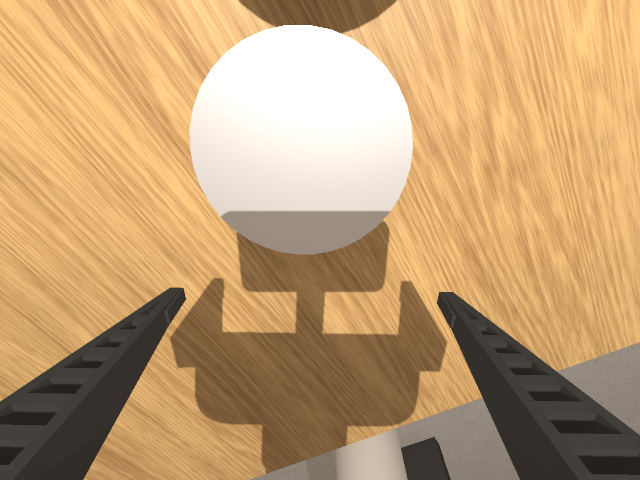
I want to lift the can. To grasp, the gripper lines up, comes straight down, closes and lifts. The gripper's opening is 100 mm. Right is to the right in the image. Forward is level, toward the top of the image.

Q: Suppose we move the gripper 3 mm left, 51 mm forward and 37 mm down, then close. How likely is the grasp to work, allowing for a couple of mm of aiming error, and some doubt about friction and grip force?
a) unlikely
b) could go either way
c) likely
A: c
